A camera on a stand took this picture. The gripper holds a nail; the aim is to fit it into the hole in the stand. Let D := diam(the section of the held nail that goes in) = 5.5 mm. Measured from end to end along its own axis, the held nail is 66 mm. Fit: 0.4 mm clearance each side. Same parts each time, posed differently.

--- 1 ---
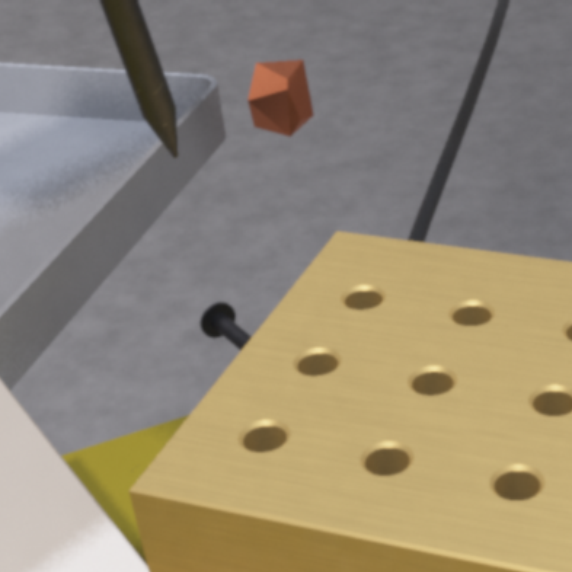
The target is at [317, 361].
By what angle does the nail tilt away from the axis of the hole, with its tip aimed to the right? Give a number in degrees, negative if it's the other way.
8.6
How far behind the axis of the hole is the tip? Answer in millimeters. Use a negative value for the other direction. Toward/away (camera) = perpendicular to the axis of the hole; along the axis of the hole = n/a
29
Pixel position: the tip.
[175, 156]

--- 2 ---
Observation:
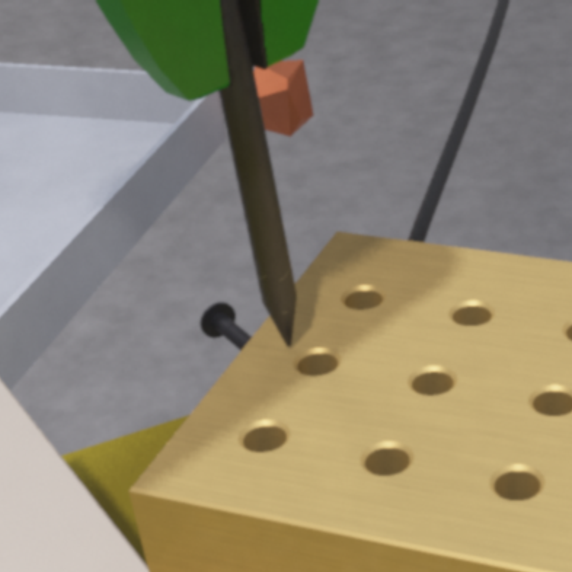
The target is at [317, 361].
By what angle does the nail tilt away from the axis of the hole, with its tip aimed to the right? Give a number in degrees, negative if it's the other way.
2.7
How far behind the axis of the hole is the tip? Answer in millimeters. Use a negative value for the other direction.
5
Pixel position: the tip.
[288, 345]

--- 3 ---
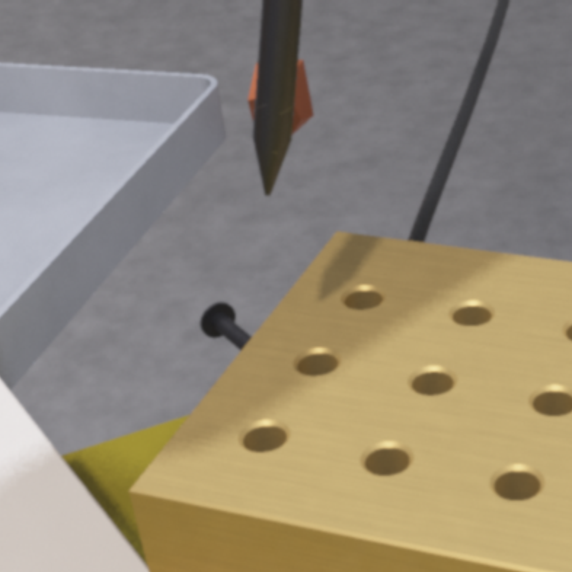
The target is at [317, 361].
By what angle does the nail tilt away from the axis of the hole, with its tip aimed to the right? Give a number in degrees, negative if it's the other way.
-12.2
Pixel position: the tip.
[267, 195]

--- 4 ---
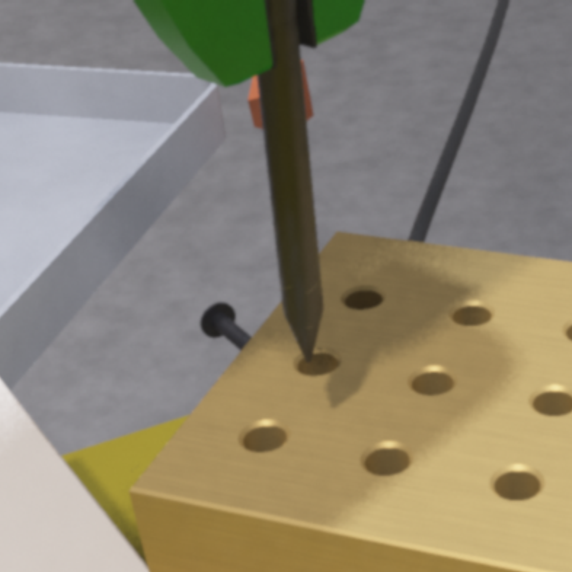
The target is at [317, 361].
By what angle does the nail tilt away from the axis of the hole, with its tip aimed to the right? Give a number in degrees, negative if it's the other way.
-1.7
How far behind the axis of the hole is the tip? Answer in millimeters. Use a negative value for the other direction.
-20
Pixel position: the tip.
[308, 361]
